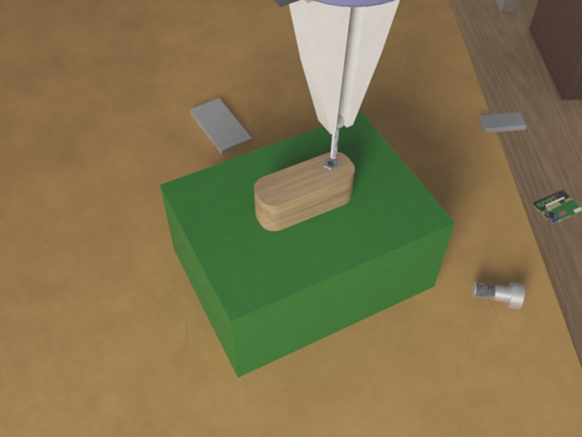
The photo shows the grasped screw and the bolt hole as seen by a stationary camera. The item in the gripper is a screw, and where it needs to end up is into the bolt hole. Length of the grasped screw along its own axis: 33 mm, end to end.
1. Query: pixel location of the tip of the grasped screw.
[333, 156]
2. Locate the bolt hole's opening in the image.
[331, 163]
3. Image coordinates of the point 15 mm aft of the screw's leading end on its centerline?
[334, 140]
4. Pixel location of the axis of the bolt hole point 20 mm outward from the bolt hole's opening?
[333, 141]
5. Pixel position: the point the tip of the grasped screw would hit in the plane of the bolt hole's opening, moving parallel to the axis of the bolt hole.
[333, 160]
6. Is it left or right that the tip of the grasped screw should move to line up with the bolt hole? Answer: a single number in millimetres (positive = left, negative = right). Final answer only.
0.9
